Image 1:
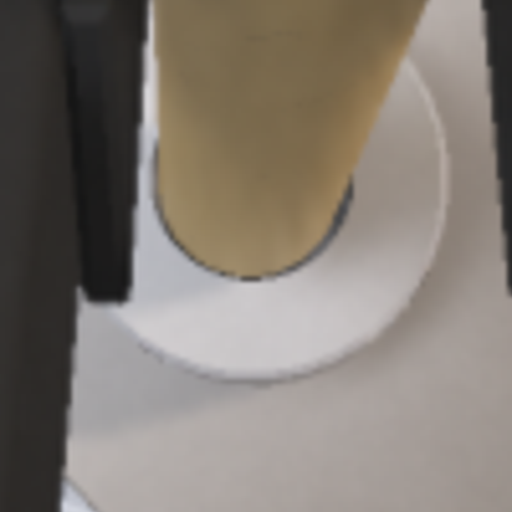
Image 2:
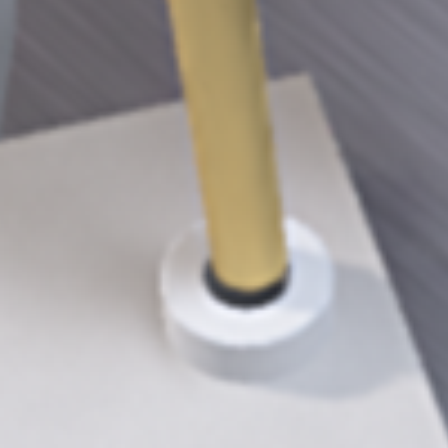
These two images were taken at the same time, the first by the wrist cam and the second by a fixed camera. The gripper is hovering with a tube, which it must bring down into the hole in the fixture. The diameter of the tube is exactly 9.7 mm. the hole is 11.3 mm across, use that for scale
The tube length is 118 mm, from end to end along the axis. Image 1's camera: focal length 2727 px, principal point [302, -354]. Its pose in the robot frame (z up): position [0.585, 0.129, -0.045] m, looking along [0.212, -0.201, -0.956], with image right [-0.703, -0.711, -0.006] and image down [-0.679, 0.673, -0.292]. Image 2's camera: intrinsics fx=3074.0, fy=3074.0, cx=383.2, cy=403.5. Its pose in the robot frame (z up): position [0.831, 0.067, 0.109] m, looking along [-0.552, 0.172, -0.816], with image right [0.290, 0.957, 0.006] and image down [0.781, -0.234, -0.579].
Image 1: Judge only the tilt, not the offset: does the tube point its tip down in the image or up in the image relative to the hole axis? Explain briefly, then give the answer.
Tip at [249, 185]
30 mm back along its center line: [267, 91]
If it were straight, that would be at [232, 113]
The difference has a component of 22.8 px up in the image
At about 23.0 px/mm, that's 22.8 / 23.0 = 1.0 mm
Its top leans asin(1.0 / 30) = 2° that way, so its tip points down in the image
=> down
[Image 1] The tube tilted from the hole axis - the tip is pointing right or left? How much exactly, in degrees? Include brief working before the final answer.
Tip at [249, 185]
30 mm back along its center line: [267, 91]
If it were straight, that would be at [232, 113]
The difference has a component of 34.6 px right
At about 22.87 px/mm, that's 34.6 / 22.87 = 1.5 mm
Its top leans asin(1.5 / 30) = 3° that way, so its tip points left
=> 3 degrees left
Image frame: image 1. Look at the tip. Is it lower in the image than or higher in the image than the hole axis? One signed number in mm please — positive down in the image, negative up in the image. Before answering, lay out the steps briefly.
Tip at [249, 185], hole at [252, 175]
Gap along the axis ≈ 2.7 mm
Pushed straight in, it lands at [250, 190]
Its miss has a component of 14.1 px down in the image
Scale that way ≈ 18.38 px/mm
Offset = 14.1 / 18.38 = 0.8 mm
=> 0.8
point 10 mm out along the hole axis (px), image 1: [247, 155]
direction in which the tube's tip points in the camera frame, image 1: [-0.04, 0.32, 0.95]
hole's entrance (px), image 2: [247, 275]
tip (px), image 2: [250, 257]
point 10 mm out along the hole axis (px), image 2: [244, 225]
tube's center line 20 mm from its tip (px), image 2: [235, 156]
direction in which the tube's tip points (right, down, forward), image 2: [0.05, 0.57, 0.82]
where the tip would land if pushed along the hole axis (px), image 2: [250, 271]
